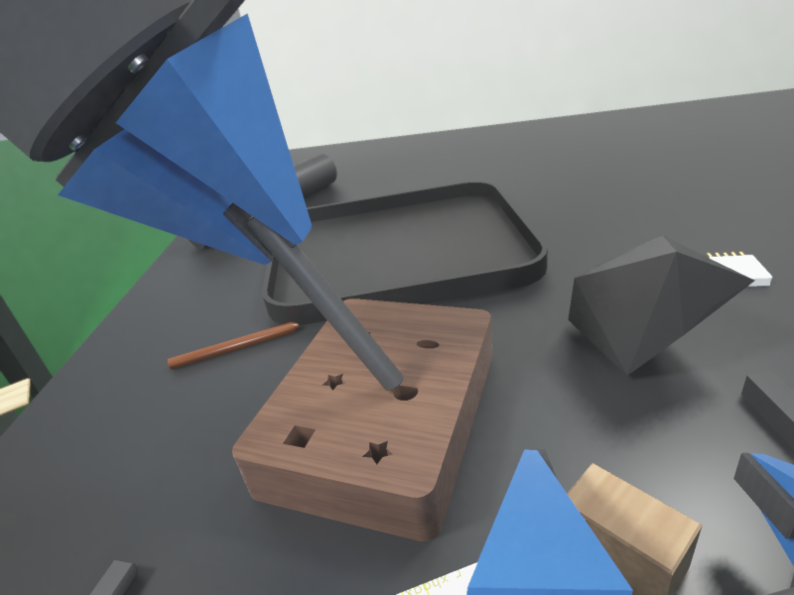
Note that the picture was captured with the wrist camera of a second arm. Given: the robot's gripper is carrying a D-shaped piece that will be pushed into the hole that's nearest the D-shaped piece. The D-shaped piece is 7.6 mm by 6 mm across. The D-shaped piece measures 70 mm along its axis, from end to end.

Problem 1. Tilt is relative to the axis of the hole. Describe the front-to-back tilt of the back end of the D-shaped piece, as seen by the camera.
Leaning away from the camera
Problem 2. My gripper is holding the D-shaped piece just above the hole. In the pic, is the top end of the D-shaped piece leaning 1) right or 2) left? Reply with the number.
2
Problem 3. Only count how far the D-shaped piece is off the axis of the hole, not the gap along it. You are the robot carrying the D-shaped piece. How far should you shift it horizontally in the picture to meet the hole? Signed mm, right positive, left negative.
+3 mm
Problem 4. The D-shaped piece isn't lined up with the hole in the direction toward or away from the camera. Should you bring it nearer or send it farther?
Nearer
